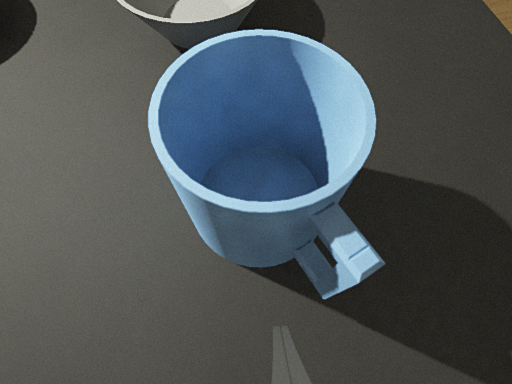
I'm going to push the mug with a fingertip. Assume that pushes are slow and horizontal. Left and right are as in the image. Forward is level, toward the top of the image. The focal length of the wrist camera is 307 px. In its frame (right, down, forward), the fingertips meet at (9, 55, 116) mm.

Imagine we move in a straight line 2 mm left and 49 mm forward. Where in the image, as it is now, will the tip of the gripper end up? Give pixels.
(271, 215)

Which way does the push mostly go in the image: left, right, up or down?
up

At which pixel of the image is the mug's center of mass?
(265, 181)

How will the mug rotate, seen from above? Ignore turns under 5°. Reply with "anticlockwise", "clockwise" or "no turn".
no turn

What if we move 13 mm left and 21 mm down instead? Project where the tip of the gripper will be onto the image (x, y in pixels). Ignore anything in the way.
(245, 336)

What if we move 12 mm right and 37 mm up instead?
(336, 338)
